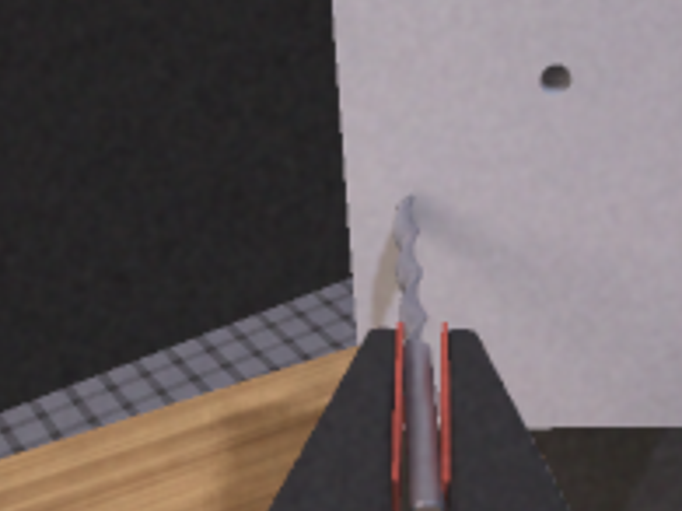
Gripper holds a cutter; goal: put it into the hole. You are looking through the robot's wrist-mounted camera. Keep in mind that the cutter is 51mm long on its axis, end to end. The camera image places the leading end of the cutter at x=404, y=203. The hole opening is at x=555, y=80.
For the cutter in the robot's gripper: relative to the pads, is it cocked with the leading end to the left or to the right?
Left

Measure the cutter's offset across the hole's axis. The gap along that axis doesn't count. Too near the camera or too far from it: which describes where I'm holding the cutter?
Too far from it.

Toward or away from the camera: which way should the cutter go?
Toward the camera

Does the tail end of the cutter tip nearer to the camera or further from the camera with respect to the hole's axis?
Further

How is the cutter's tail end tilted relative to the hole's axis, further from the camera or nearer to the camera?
Further

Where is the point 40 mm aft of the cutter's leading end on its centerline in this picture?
x=421, y=429

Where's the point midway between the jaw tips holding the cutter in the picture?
x=422, y=358

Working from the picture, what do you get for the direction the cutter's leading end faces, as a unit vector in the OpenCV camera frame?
[-0.07, -0.68, 0.73]

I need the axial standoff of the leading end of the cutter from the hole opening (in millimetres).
0 mm

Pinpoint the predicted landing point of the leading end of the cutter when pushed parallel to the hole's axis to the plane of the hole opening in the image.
x=404, y=202

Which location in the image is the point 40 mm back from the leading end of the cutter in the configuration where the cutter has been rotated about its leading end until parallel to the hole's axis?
x=394, y=404
